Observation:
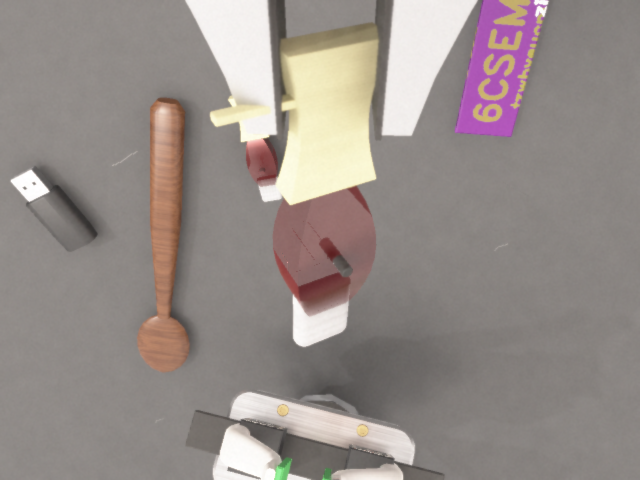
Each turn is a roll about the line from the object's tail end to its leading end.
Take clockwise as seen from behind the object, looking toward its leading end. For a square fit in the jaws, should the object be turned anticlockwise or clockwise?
Clockwise
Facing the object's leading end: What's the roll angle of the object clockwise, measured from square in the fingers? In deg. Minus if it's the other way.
29
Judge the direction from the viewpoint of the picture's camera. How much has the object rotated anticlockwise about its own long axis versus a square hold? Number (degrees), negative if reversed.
29
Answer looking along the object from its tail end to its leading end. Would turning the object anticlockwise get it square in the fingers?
No
